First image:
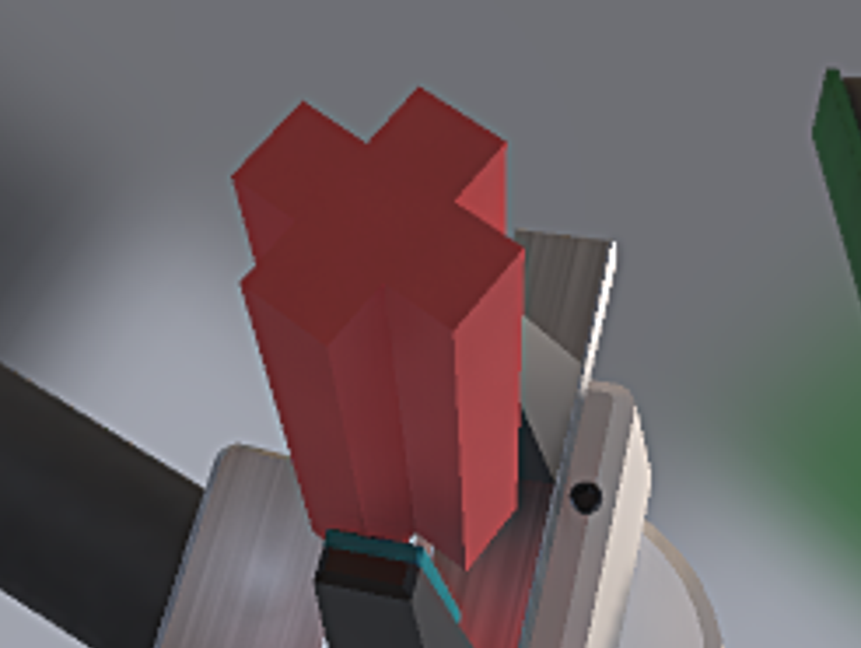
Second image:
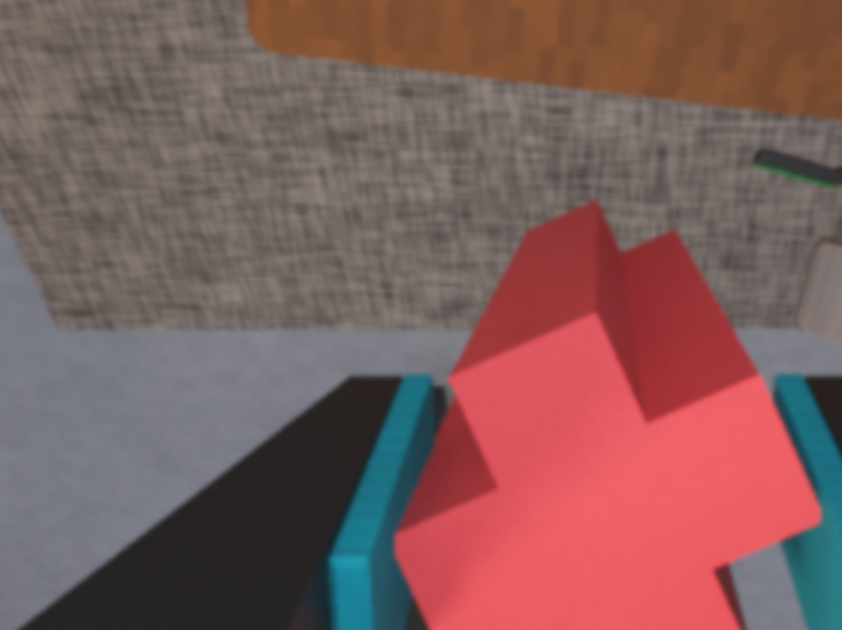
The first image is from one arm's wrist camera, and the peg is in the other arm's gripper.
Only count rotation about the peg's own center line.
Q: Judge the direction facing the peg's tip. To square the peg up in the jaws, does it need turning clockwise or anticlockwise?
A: anticlockwise
